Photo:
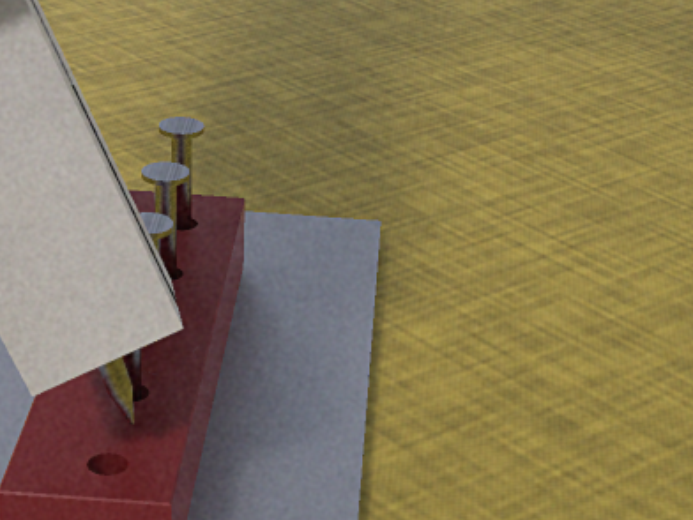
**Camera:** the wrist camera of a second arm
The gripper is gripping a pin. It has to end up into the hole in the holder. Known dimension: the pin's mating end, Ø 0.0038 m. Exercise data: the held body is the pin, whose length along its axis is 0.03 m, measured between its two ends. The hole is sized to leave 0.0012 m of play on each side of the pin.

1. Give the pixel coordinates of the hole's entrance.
[107, 464]
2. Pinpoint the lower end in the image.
[132, 423]
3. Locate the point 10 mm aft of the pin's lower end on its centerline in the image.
[110, 363]
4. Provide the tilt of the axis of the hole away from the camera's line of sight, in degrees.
57°
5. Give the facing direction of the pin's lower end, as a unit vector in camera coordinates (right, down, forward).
[0.27, 0.86, 0.43]
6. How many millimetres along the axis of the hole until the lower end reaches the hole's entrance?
6.6 mm
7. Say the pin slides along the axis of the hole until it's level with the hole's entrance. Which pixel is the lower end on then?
[132, 460]
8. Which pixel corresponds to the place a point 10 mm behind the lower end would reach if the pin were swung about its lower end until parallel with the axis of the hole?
[131, 365]
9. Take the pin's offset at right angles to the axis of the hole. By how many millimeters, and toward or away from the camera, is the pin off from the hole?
1.0 mm away from the camera.
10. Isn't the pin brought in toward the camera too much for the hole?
No
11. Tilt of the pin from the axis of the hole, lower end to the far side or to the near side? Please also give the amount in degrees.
near side, 11°
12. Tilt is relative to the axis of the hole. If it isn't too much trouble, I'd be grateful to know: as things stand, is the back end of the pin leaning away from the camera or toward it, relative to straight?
Away
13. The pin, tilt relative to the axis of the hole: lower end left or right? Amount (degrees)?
right, 18°
